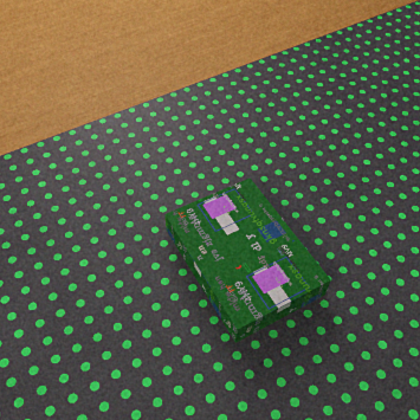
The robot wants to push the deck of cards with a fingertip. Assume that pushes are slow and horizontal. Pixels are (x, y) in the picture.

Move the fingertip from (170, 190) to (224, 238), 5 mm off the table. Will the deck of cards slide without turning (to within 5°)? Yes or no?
Yes
